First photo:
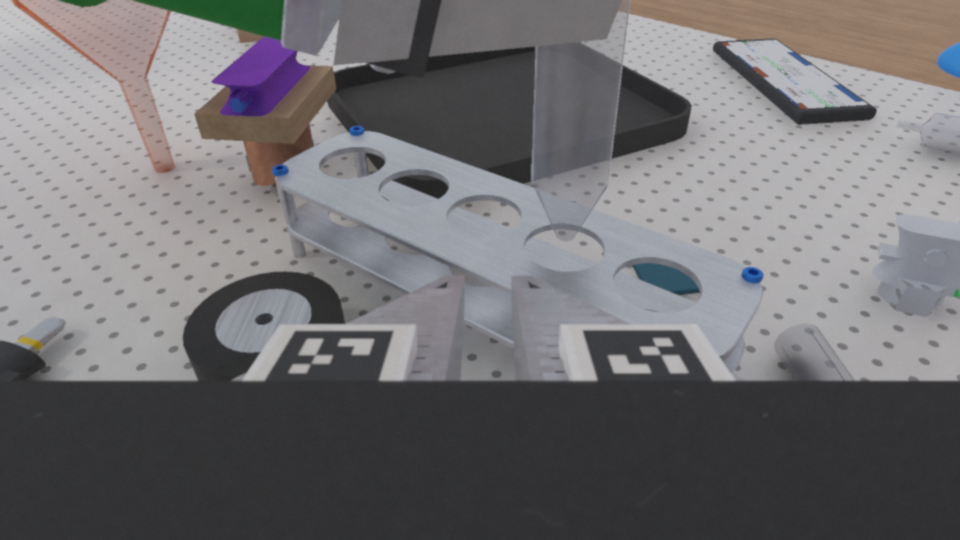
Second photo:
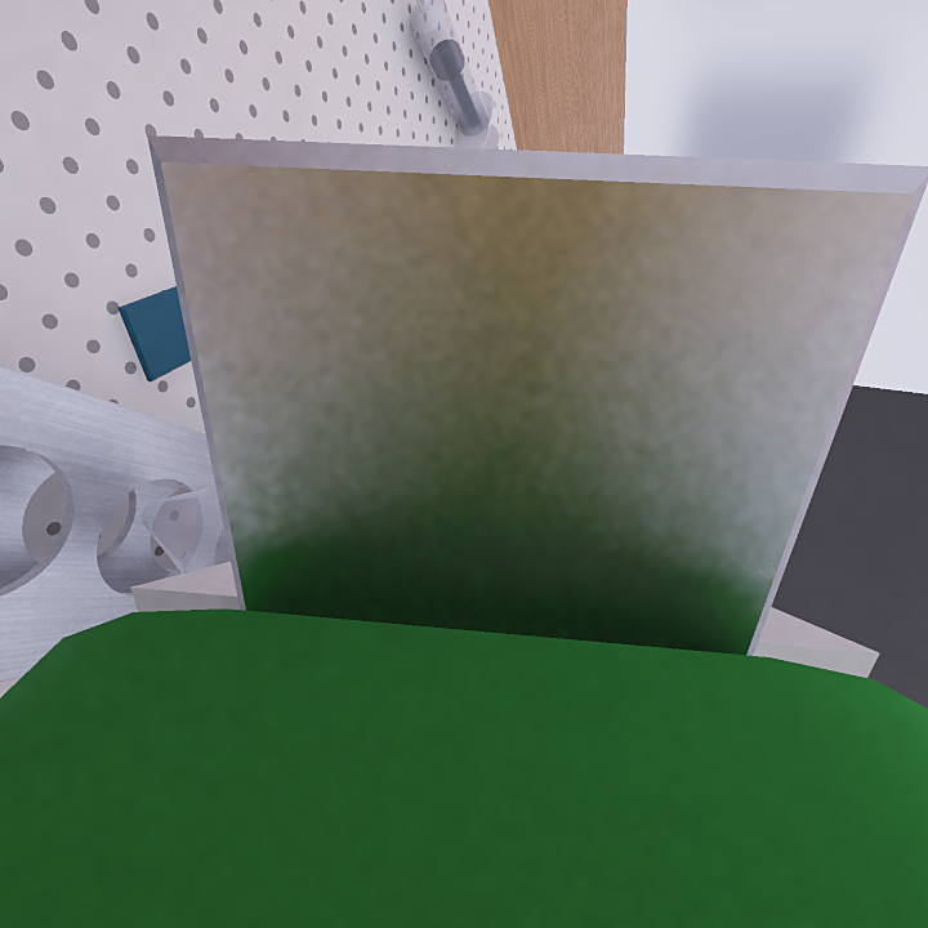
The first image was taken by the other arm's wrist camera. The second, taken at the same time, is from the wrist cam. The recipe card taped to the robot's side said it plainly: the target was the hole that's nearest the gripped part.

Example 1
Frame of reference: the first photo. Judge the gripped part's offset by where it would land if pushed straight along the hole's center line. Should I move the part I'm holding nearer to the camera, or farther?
I should move it nearer.
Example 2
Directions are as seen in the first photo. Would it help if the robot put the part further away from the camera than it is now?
No
